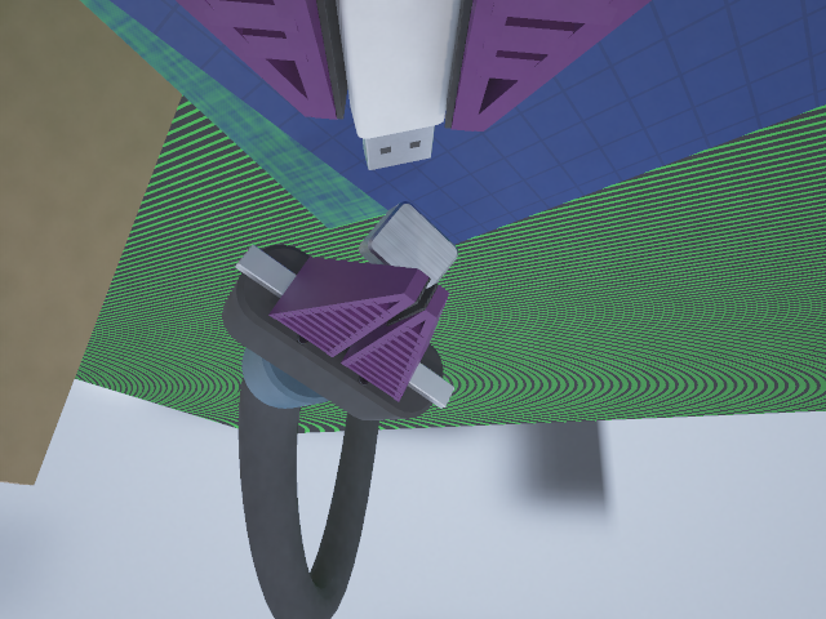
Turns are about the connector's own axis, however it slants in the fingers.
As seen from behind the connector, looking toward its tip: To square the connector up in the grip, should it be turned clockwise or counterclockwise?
clockwise
